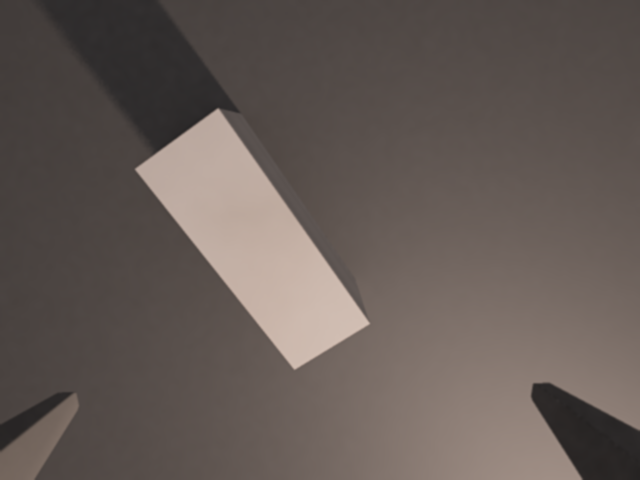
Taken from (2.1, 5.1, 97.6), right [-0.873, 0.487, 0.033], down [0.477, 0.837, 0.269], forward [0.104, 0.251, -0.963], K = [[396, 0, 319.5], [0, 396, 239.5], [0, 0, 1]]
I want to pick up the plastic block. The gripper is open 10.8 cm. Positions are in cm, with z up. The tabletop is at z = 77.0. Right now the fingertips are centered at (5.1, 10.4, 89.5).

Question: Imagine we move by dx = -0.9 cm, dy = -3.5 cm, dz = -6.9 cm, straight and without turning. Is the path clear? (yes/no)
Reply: yes
